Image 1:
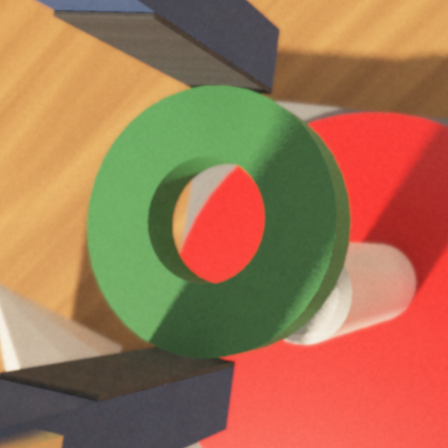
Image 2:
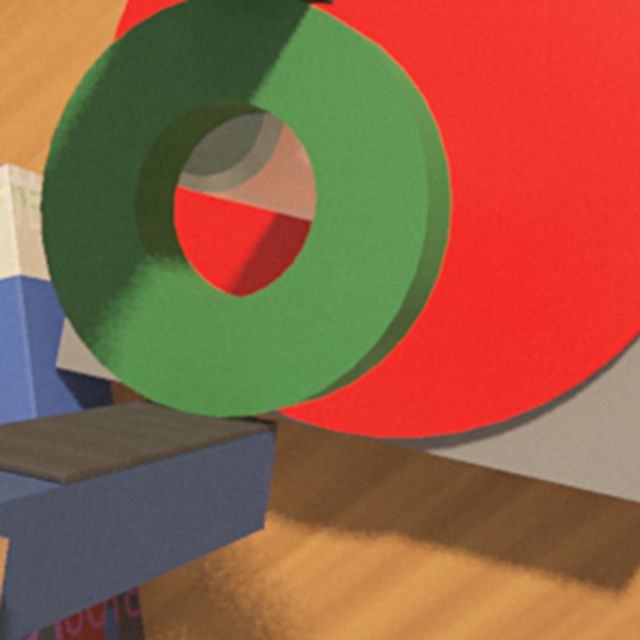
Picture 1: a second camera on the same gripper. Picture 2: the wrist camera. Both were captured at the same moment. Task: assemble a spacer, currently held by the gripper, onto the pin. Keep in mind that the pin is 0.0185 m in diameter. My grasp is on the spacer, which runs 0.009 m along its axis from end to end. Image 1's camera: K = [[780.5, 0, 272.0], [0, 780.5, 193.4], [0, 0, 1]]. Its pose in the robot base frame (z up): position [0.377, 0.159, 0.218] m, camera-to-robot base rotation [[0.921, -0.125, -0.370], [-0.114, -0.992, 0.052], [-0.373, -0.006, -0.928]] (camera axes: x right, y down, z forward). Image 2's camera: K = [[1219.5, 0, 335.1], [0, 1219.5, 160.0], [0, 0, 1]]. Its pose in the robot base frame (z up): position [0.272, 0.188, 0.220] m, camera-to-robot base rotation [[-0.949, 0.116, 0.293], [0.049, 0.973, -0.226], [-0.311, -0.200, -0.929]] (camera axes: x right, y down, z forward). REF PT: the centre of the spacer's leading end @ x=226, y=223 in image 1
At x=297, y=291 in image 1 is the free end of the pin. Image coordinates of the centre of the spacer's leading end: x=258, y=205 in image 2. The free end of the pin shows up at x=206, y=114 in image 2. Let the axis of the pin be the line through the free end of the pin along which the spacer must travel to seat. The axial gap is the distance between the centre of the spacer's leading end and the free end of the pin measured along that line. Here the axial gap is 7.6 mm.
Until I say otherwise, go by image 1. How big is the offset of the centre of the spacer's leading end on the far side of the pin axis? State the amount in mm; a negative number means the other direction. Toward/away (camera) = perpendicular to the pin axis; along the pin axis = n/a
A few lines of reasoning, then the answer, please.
Image 1: leading end at x=226, y=223, pin at x=297, y=291
Image 2: leading end at x=258, y=205, pin at x=206, y=114
Let g be the gap along the axis, d the offset away from image 1's camera, and s the offset downward in image 1
s ≈ -11.8 mm
In image 1 it looks 10.6 mm out along the axis: 0.34 g + 0.93 d + 0.12 s = 10.6
In image 2 it looks -8.9 mm out along the axis: 0.45 g - 0.83 d + 0.33 s = -8.9
Solving: g = 7.6 mm, d = 10.1 mm
Answer: 10.1
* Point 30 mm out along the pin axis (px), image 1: x=225, y=300
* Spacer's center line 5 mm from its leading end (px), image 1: x=214, y=221
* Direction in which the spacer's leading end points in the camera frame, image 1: [0.34, 0.10, 0.93]
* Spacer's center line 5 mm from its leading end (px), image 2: x=239, y=202
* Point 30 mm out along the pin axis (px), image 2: x=75, y=63
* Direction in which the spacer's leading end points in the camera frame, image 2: [0.34, 0.10, 0.93]
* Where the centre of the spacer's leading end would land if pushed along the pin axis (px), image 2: x=283, y=212
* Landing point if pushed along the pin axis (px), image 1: x=244, y=225
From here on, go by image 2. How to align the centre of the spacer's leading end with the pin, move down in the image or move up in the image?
Up
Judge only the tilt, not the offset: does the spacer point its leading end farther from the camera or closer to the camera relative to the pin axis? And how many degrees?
Closer, 1 degree
